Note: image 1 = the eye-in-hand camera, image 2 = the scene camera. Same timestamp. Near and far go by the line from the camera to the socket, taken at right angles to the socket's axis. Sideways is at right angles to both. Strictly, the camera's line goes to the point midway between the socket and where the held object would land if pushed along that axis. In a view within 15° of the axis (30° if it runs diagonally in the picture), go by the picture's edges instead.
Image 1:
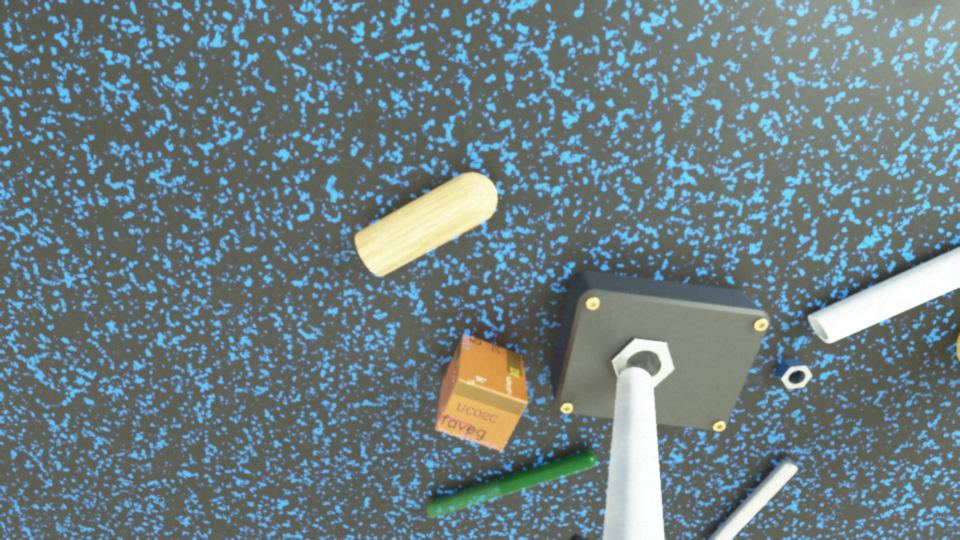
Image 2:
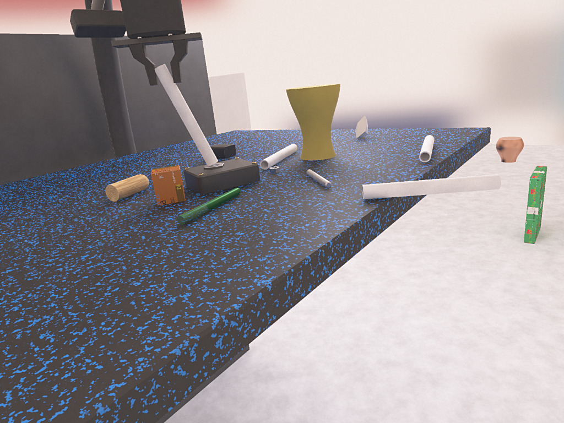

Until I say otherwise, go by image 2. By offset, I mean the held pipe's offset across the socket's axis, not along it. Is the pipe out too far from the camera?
No

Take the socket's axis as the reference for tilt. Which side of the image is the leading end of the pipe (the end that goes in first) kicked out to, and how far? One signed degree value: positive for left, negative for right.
-20°

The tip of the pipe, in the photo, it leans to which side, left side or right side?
right

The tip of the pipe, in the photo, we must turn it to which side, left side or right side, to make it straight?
left
